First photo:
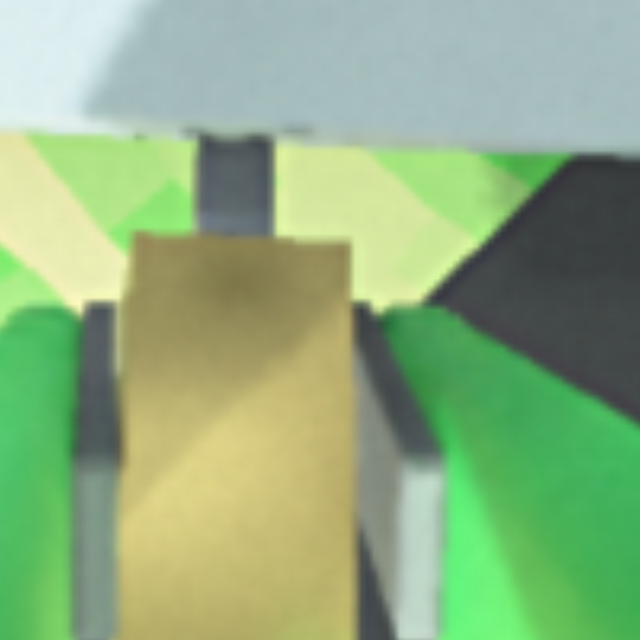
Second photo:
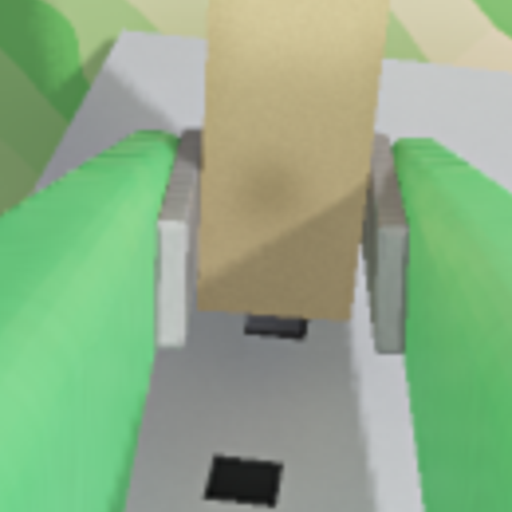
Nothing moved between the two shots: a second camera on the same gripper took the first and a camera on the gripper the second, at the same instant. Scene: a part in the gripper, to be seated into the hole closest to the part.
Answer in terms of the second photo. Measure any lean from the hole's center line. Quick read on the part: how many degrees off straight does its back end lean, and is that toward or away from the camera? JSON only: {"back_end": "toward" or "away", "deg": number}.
{"back_end": "toward", "deg": 18.9}
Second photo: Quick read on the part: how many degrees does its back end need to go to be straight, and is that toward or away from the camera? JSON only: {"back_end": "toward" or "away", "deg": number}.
{"back_end": "away", "deg": 18.9}
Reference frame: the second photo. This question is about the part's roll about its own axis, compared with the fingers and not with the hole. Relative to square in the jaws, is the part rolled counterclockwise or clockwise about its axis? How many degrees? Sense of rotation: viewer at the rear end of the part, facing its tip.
Unclear from this view: somewhere between 11.0° clockwise and 21.0° counterclockwise. I'd look again from closer, or from another side.
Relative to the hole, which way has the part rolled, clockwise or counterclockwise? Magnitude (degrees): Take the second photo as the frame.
Hard to tell from this view: somewhere between 17.0° clockwise and 15.0° counterclockwise. A closer look or another angle would help.
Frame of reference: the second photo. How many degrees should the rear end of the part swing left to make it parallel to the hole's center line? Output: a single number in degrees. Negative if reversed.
-0.2
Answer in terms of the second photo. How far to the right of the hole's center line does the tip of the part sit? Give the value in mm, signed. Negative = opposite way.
0
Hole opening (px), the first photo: (228,134)
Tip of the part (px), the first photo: (233,148)
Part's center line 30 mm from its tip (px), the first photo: (225,617)
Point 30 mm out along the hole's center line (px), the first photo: (206,587)
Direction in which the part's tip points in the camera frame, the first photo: [0.04, -0.94, 0.33]
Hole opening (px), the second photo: (277,320)
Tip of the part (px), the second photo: (274,311)
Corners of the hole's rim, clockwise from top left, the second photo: (250,301), (310,308), (305,340), (243,333)
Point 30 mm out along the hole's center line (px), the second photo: (302,23)
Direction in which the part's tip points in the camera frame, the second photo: [-0.07, 0.80, 0.59]
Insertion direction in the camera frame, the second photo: [-0.08, 0.95, 0.30]
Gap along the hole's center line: 1 mm
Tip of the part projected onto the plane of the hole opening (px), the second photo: (273,320)
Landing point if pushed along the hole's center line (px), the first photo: (233,134)
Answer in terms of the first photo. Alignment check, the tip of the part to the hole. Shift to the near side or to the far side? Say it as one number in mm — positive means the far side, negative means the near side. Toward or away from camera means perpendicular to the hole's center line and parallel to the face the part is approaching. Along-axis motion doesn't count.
0
